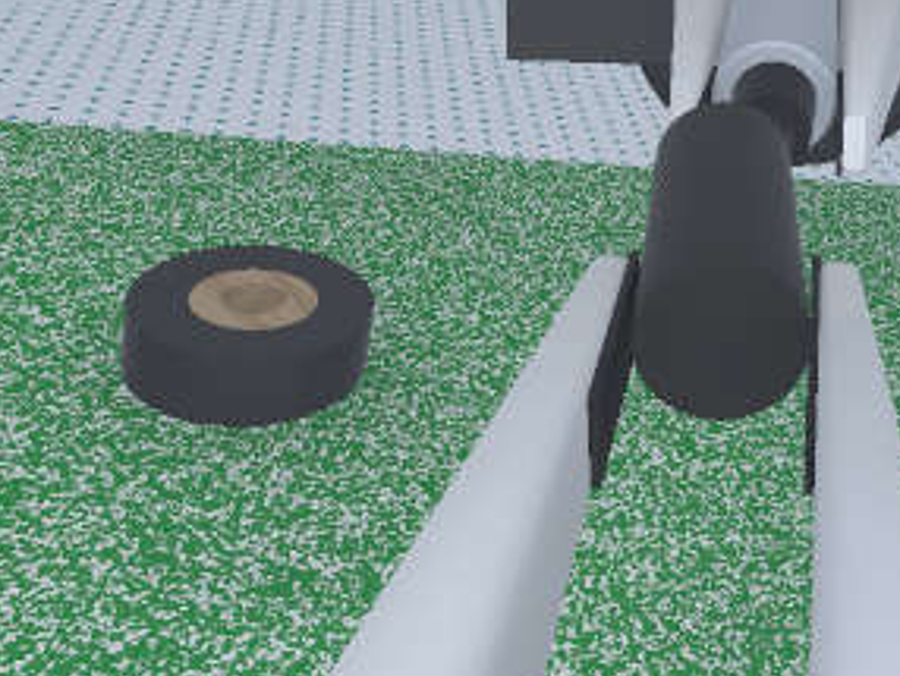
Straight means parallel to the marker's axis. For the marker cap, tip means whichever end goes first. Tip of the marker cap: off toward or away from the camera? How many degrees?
Away, 4°
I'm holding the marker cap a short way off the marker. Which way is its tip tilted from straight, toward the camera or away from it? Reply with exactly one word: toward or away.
away
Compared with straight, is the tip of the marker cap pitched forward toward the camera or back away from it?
The tip is pitched back away from the camera.
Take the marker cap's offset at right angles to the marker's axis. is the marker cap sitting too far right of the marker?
no
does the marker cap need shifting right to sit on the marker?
yes
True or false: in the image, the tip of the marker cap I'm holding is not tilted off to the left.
False
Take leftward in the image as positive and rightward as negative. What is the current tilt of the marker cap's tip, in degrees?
4°
